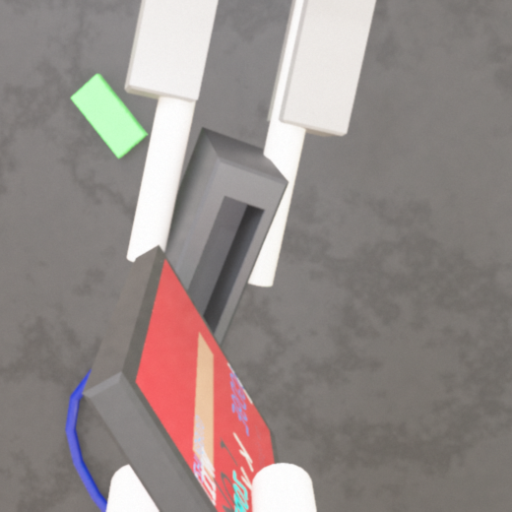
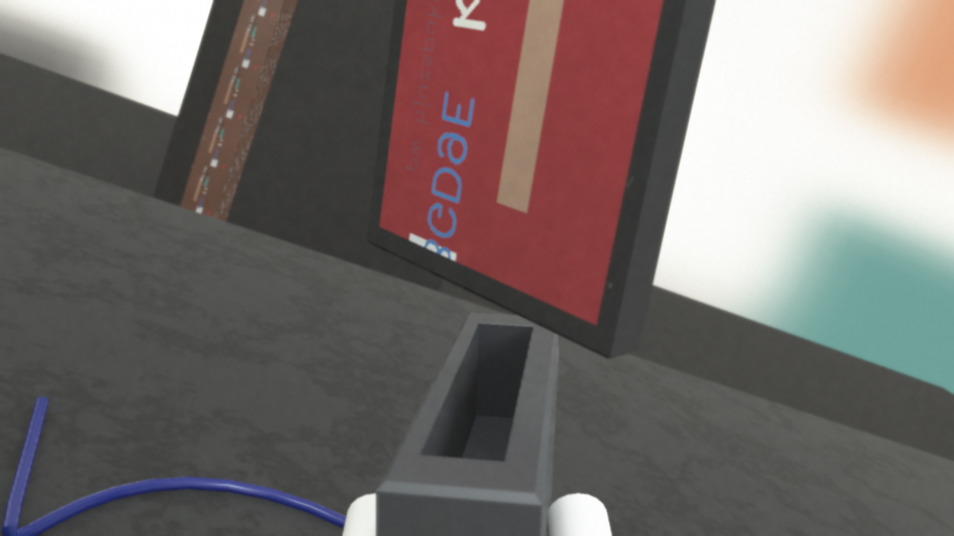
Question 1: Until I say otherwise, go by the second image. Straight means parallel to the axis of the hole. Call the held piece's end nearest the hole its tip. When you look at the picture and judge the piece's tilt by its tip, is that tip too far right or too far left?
The tip is too far left.
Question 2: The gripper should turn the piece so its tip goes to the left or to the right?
So the tip goes to the right.
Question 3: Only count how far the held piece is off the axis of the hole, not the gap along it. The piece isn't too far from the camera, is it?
Yes, it is.
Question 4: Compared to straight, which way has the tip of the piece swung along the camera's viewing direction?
Away from the camera
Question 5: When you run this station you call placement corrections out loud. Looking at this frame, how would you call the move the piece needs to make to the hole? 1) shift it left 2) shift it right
2
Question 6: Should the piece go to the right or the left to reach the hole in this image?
The right
